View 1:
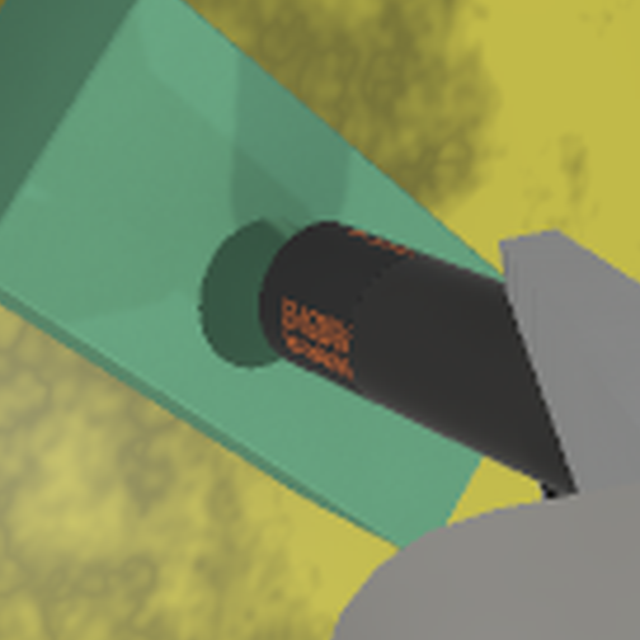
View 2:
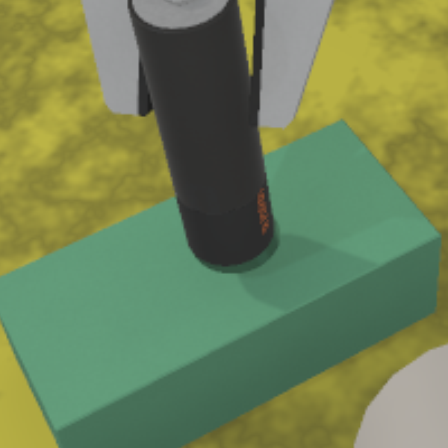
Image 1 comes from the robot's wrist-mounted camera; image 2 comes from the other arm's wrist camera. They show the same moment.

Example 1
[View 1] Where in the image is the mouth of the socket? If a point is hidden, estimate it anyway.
(262, 293)

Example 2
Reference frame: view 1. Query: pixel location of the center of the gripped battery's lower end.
(315, 292)

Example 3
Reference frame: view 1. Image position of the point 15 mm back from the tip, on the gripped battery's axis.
(420, 336)

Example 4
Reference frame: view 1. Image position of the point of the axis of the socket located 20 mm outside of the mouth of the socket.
(395, 344)

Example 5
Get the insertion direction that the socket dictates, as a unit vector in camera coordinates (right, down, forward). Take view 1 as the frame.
[-0.57, -0.19, 0.80]

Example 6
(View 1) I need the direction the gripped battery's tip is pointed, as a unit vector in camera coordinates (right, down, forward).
[-0.58, -0.23, 0.78]

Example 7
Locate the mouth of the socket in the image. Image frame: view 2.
(235, 236)

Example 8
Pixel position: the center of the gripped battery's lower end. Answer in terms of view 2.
(230, 231)

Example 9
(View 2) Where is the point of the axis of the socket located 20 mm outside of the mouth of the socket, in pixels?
(223, 156)

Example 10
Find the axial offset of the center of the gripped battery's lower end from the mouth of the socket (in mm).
5

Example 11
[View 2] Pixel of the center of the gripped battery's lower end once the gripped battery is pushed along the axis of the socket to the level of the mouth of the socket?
(233, 250)

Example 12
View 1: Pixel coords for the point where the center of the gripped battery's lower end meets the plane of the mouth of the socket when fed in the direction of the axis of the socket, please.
(284, 281)

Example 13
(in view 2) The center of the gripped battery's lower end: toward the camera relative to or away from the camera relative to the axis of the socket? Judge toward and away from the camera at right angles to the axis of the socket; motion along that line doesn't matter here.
toward

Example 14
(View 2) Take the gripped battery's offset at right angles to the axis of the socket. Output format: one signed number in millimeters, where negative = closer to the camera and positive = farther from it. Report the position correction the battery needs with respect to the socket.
3

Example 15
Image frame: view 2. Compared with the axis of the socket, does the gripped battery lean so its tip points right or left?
right

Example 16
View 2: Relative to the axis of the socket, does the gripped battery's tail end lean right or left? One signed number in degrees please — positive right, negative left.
-2.2
